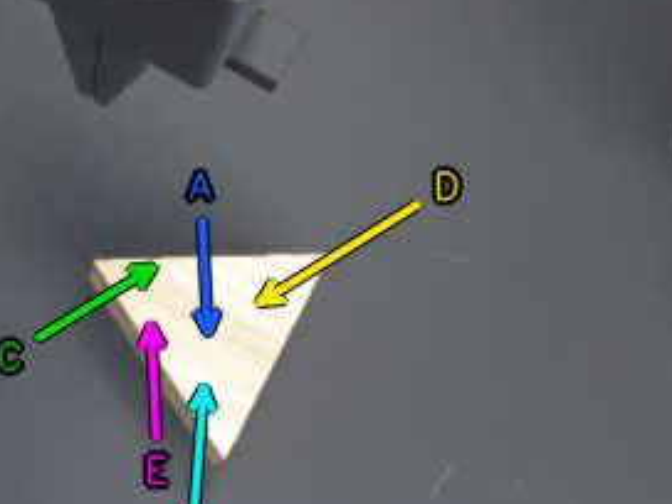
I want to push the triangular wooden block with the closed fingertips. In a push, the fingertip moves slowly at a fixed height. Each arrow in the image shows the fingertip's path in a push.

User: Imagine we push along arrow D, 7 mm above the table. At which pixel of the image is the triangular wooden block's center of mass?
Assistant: (209, 331)

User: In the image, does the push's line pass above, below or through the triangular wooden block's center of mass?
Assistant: Through it

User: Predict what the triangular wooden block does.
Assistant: It slides along with almost no turn.
